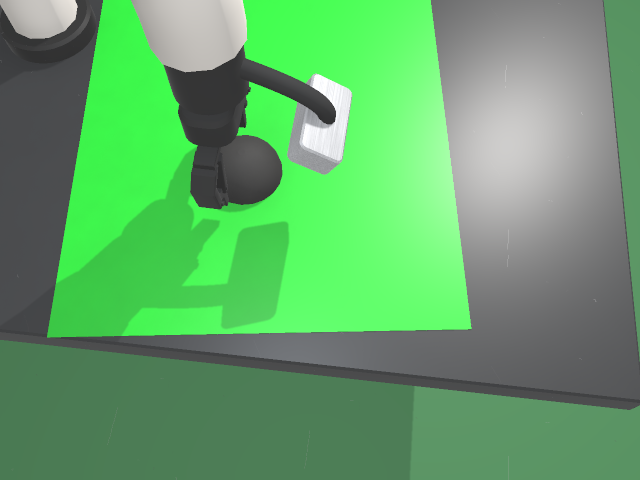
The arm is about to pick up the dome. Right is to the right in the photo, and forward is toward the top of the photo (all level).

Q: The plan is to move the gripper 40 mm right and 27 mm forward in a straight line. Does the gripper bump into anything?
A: Yes
